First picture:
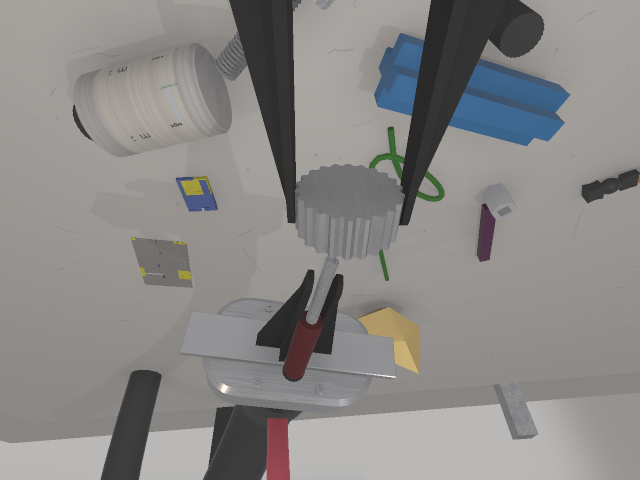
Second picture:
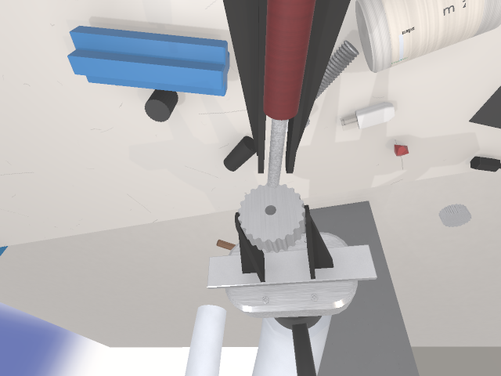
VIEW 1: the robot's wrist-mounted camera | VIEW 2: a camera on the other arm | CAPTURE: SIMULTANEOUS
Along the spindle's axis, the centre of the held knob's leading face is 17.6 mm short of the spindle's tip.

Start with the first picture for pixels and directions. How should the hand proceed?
Tilt the held knob's tail end 12° to the right, pivoting on its leading end. Move the held knob 0.5 mm to the left and 1.4 mm away from the viewer. Then push it straight on.
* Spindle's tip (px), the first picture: (332, 259)
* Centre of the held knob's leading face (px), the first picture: (346, 226)
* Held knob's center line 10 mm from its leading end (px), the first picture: (348, 199)
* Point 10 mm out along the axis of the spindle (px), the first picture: (339, 239)
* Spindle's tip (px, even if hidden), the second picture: (273, 185)
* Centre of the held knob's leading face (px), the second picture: (270, 210)
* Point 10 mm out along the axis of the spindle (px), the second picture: (271, 198)
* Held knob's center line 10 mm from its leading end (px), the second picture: (273, 219)
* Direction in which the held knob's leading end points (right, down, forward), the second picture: [-0.20, -0.56, -0.81]
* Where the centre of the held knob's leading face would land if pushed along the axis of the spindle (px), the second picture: (272, 187)
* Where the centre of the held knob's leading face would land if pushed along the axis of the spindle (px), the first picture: (333, 262)
